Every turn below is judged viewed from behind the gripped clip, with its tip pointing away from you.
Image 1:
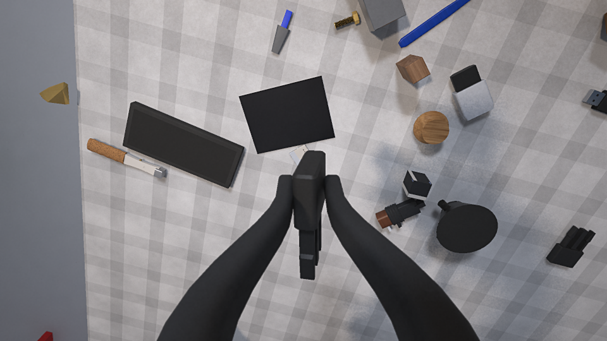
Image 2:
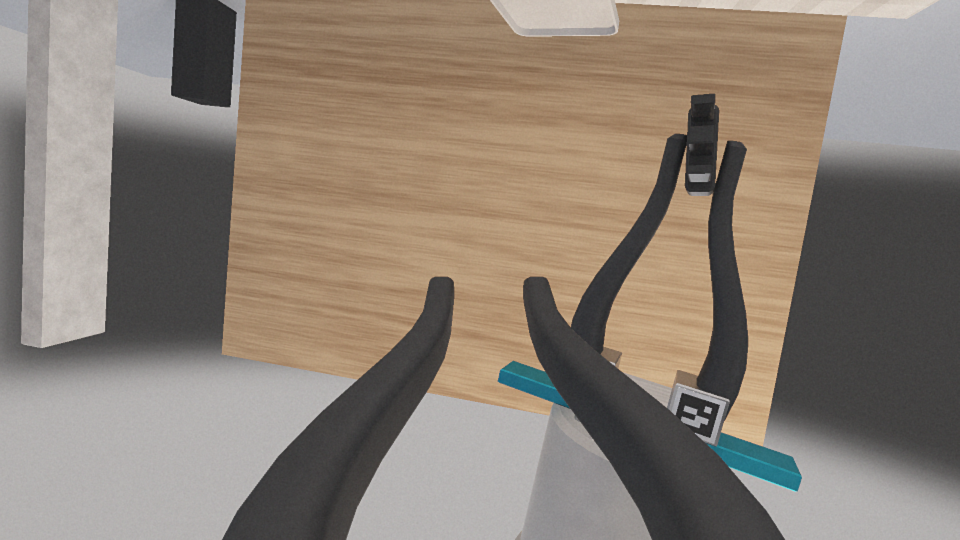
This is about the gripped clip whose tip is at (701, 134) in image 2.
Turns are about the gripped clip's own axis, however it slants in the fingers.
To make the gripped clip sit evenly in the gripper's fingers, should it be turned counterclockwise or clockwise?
counterclockwise
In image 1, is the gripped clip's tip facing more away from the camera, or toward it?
away
